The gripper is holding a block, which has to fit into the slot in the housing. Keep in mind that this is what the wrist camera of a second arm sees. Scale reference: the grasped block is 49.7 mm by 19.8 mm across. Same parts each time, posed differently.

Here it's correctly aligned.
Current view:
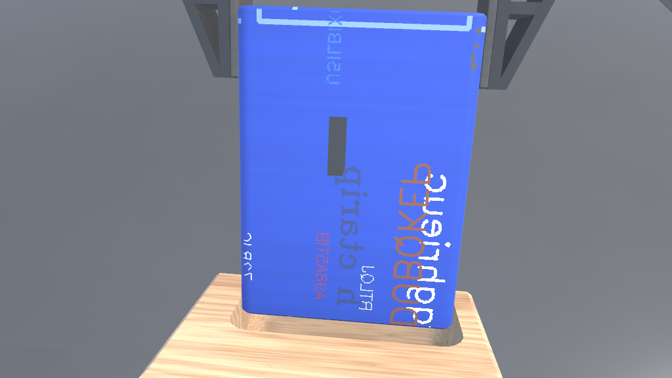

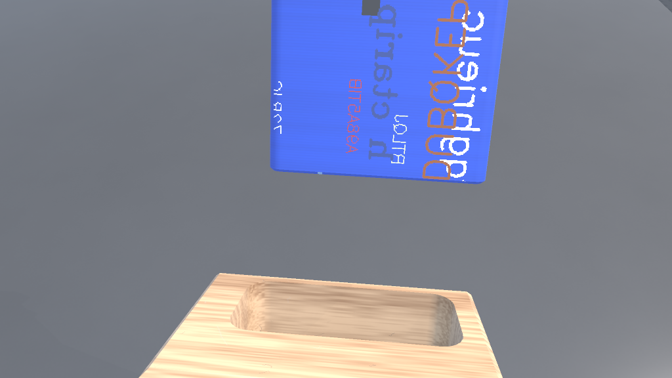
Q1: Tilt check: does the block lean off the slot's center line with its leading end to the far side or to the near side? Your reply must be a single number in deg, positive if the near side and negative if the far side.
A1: 0
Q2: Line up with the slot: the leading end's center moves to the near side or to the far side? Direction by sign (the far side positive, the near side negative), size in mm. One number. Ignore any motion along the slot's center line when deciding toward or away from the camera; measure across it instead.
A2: -7.0
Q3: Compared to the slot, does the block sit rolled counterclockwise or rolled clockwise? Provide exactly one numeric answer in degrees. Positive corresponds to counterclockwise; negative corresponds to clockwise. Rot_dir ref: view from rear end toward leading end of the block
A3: 0
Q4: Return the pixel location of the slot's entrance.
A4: x=346, y=310

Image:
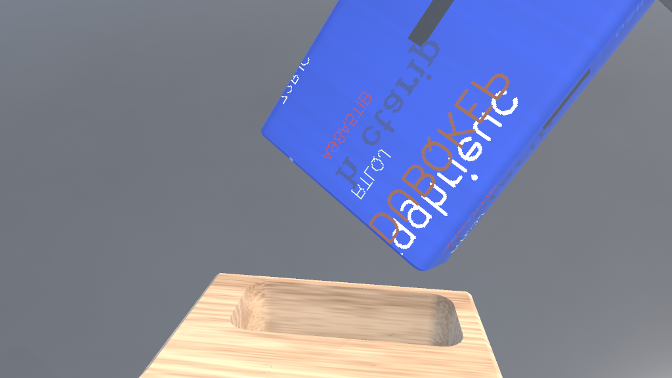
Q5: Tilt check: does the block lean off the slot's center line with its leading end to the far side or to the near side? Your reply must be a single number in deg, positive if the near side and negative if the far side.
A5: -2
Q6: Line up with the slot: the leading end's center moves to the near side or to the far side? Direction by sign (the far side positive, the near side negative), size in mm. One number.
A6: 3.4
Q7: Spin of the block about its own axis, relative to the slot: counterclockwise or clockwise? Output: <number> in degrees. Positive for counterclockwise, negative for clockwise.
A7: -27
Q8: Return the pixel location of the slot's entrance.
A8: x=346, y=310

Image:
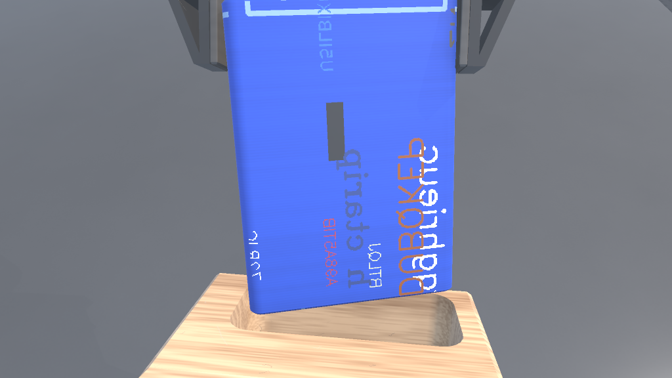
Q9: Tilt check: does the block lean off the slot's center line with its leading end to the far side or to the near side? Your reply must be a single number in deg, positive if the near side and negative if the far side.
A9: 1
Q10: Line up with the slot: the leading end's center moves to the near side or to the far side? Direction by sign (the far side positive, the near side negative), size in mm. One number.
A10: -3.4
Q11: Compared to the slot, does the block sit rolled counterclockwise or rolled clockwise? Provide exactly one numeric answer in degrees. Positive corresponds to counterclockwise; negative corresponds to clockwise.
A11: 16
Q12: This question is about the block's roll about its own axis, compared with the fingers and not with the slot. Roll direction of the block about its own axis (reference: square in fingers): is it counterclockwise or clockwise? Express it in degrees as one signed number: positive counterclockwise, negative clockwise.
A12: 16
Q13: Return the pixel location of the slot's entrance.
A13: x=346, y=310

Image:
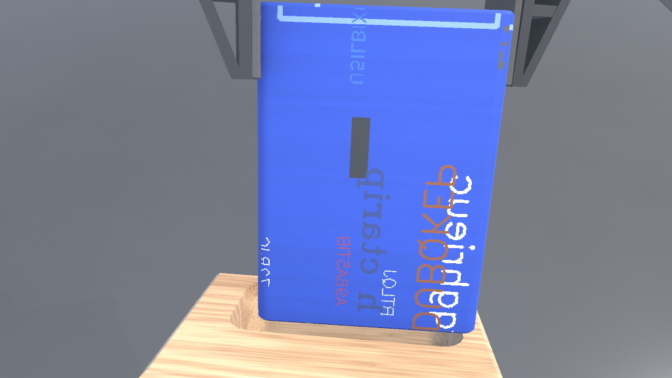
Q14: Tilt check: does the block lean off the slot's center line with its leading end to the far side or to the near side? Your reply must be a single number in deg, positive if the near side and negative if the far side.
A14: 0
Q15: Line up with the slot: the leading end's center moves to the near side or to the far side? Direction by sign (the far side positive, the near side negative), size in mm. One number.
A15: 2.7
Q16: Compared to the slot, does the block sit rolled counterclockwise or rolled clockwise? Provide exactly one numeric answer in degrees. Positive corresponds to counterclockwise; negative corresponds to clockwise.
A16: 2
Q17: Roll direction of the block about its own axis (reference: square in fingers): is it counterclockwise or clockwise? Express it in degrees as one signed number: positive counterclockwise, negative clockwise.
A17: -17
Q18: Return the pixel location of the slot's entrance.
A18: x=346, y=310

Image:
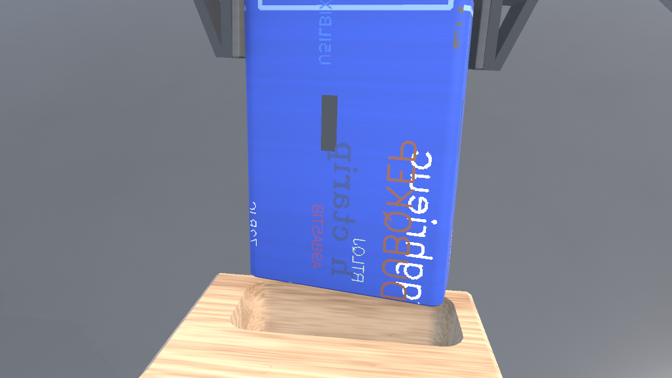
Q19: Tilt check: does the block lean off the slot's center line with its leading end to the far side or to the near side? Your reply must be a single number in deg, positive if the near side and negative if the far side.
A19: 0
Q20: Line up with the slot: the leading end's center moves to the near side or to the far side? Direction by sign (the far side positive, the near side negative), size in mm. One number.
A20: -7.2
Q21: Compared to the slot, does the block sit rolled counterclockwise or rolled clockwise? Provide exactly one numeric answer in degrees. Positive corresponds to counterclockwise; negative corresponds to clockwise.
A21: -12
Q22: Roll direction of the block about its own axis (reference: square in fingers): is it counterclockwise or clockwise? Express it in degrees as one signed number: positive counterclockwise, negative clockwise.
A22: -12
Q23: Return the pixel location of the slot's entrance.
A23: x=346, y=310

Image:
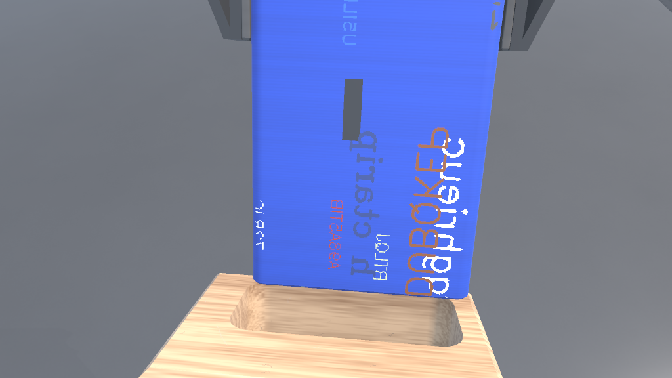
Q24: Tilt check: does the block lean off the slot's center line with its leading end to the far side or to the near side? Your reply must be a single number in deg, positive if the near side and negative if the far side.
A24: 0
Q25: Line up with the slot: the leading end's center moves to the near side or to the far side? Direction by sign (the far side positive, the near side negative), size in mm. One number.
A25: 0.1
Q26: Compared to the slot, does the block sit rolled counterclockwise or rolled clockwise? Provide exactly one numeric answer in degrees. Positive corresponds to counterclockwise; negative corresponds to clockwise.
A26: 0
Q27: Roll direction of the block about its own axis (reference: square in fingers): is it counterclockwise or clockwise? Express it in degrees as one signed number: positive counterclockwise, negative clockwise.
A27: -4
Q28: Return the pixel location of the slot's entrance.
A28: x=346, y=310

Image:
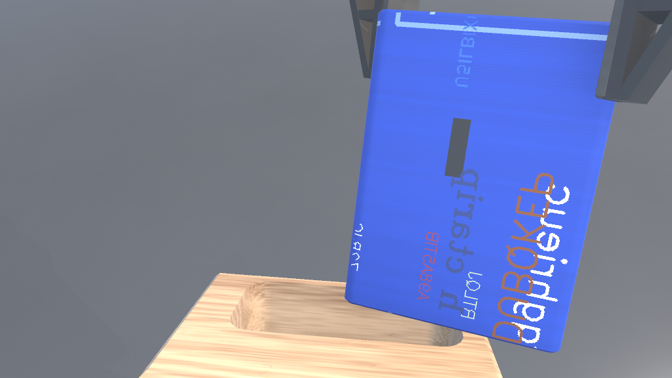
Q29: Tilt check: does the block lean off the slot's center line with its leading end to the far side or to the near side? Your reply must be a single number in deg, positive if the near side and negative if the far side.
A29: 4
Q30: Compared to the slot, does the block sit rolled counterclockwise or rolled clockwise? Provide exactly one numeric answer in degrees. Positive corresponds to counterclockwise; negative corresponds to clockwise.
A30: -14
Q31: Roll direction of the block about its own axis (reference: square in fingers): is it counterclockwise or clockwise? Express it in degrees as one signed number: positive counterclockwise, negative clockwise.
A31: 27
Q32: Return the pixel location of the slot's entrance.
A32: x=346, y=310
